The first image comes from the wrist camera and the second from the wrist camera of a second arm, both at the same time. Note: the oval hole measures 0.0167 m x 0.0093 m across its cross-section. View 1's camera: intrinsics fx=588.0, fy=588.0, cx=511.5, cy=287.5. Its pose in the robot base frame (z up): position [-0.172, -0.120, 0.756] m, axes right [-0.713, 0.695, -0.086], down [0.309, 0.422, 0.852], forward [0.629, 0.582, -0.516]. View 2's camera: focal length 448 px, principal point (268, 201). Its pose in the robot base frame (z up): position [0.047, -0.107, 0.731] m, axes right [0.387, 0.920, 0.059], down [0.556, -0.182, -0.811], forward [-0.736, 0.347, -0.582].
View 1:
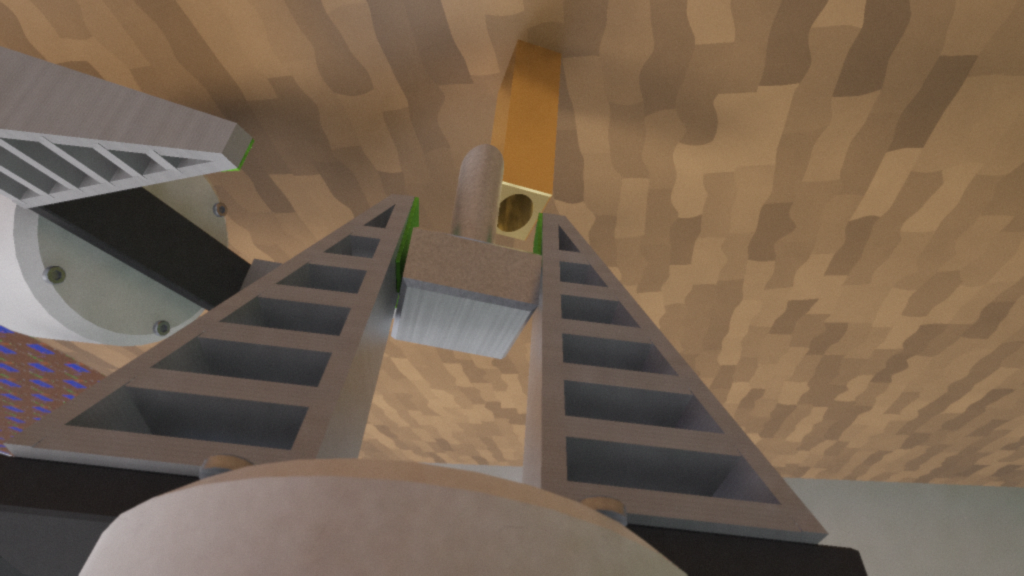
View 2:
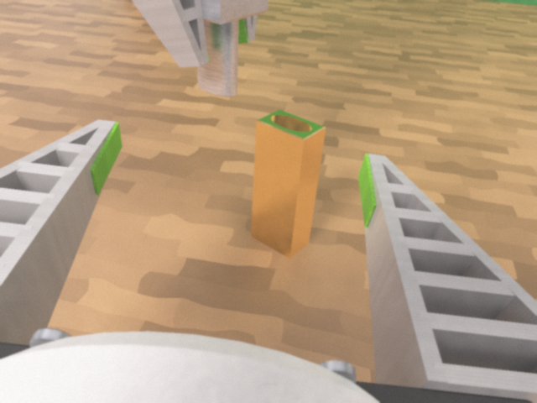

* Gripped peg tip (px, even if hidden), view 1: (481, 169)
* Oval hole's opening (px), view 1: (513, 213)
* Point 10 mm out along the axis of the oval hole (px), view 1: (510, 245)
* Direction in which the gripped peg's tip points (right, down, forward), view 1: [0.08, -0.85, 0.52]
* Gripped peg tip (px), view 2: (217, 90)
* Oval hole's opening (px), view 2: (291, 123)
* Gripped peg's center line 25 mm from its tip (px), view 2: (216, 14)
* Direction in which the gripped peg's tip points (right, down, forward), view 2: [-0.06, 0.81, 0.58]
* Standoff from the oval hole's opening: 9 mm
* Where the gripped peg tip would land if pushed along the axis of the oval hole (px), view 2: (217, 114)
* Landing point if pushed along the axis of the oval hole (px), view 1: (486, 138)

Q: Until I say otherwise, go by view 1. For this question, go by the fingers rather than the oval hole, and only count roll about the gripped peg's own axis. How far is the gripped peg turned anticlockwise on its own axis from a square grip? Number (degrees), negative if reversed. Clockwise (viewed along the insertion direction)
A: -10

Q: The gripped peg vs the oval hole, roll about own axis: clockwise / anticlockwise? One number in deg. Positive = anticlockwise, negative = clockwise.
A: 2

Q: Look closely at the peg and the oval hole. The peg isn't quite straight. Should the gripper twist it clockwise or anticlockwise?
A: clockwise

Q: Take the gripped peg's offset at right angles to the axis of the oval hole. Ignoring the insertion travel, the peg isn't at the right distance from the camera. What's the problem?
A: It's too close to the camera.

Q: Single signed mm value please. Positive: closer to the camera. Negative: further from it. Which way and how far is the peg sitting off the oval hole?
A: 25

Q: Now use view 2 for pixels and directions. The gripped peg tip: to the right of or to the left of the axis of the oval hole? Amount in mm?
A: Left, 26 mm

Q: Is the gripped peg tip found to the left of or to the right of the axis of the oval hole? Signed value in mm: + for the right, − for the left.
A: -26
